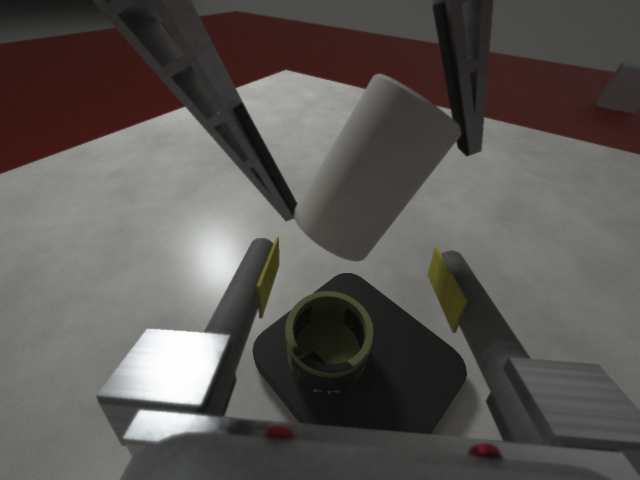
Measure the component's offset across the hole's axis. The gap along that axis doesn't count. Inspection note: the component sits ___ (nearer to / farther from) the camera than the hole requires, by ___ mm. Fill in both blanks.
Farther from, 13.6 mm
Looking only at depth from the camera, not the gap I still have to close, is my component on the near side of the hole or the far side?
It's on the far side.
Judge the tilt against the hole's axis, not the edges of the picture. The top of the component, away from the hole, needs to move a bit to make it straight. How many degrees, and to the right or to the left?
26.7° to the left
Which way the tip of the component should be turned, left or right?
It should be turned to the right.
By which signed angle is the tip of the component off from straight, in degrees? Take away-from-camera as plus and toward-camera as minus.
-19.4°
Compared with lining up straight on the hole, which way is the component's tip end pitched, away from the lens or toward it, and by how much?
Toward the lens, 19.4°
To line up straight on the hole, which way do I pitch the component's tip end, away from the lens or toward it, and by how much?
Away from the lens, 19.4°
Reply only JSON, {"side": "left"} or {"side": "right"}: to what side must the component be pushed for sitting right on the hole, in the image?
{"side": "right"}
